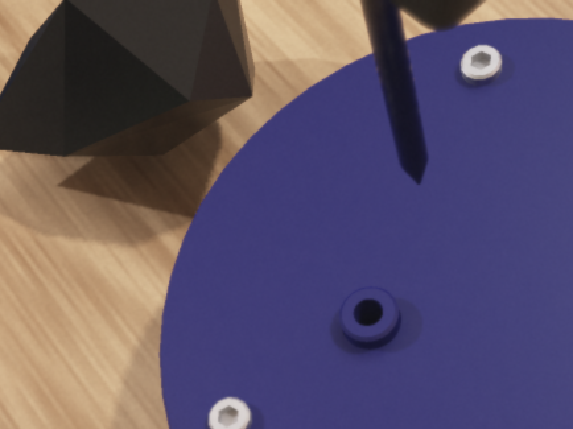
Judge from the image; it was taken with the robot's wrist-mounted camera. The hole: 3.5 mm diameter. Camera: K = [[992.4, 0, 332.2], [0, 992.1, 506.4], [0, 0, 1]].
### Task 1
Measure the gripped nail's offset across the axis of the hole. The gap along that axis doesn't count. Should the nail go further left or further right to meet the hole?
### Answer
left
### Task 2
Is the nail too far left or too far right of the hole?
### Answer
right
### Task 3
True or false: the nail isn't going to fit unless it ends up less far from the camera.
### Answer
False
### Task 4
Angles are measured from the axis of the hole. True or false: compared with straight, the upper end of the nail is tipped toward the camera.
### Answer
True
